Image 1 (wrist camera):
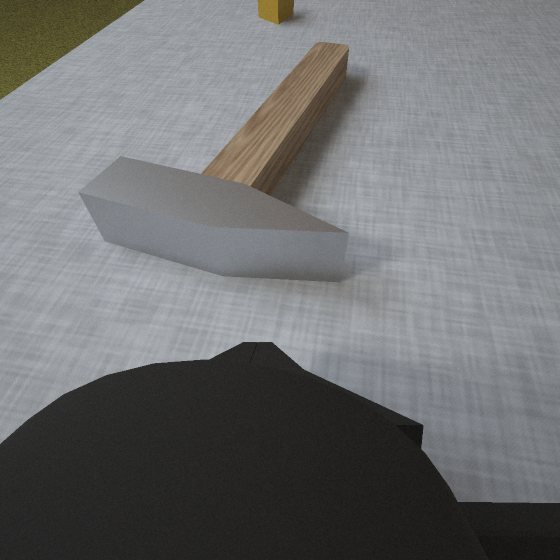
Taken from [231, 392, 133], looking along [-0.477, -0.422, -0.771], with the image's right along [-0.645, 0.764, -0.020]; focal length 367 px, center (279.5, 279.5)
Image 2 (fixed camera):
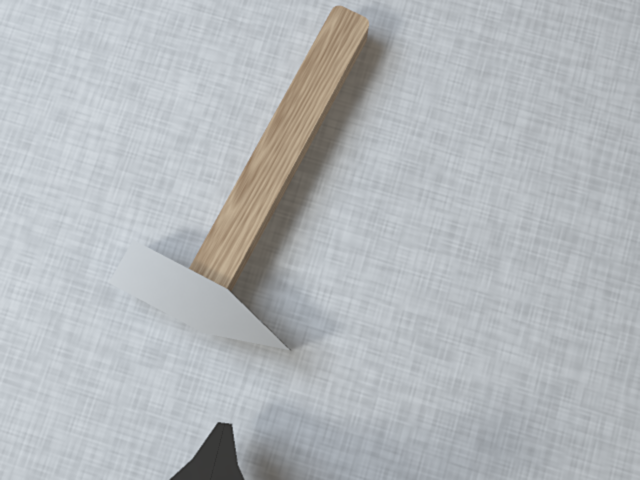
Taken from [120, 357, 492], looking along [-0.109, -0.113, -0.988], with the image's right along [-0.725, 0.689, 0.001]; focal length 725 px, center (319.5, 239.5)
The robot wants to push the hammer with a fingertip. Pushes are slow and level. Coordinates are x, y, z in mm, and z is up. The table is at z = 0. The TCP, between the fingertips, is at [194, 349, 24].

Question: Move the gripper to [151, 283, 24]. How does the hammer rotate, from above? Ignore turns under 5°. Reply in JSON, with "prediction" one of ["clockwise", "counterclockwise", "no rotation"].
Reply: {"prediction": "no rotation"}

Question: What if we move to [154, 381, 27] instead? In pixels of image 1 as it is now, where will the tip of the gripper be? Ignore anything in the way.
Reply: [410, 327]
